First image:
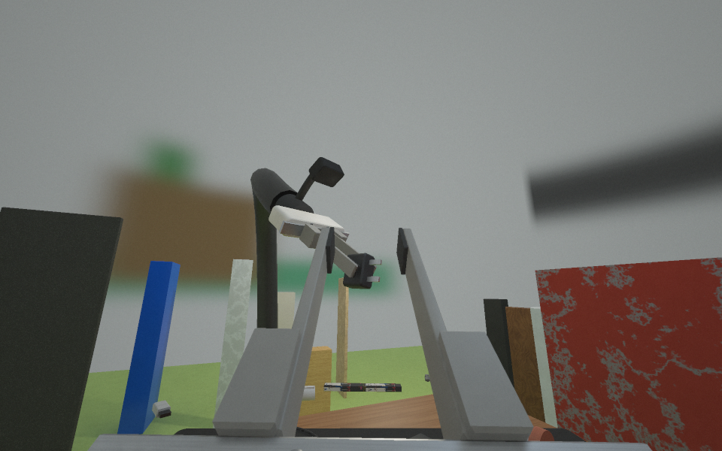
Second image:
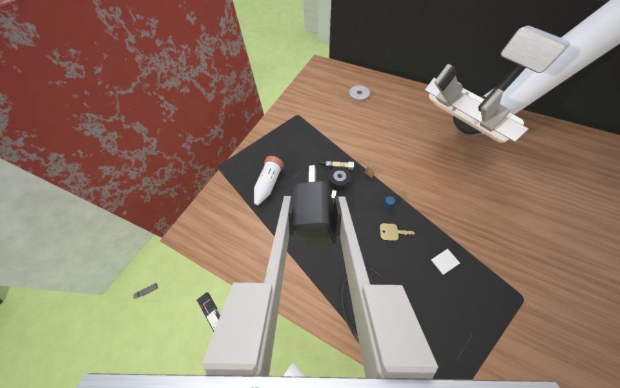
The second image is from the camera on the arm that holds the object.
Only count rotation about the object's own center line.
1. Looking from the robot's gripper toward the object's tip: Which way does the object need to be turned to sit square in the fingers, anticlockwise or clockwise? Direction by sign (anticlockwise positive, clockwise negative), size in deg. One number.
-13

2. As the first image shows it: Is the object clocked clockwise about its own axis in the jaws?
Yes

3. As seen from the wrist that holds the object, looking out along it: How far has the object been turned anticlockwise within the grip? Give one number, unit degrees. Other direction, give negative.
13
